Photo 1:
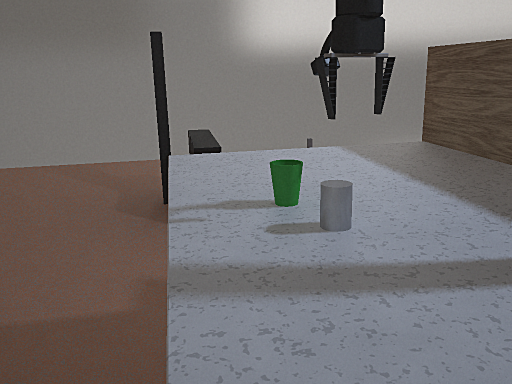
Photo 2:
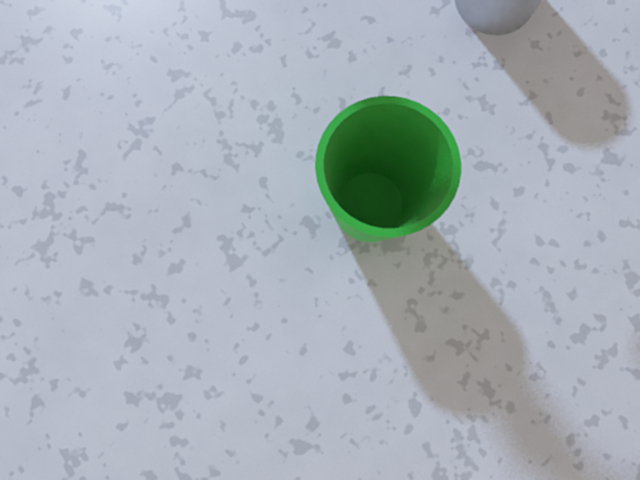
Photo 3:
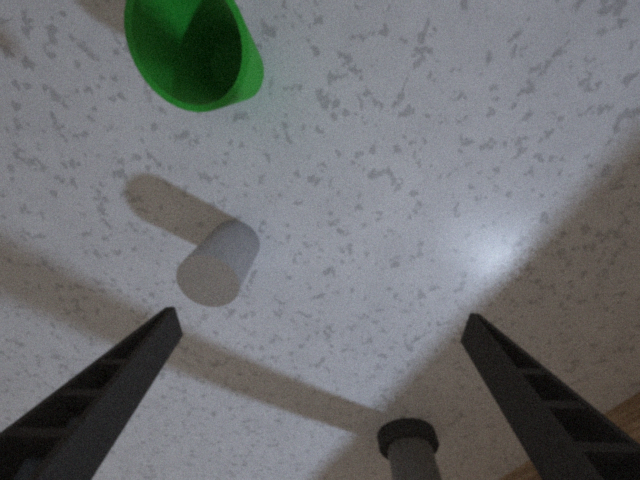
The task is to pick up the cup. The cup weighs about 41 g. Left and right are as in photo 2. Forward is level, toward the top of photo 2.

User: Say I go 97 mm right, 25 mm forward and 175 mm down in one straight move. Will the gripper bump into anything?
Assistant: Yes
